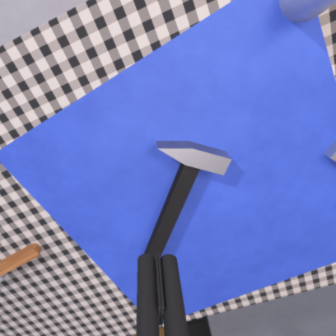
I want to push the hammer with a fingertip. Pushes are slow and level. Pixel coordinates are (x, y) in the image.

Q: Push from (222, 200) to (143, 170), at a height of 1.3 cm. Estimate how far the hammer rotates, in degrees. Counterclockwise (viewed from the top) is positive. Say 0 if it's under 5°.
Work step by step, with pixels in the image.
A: In the image, it goes mostly left.
The center of mass is at (193, 164).
The push's line passes below the center of mass.
Pushing left, below the center of mass, turns it clockwise.
Answer: -65
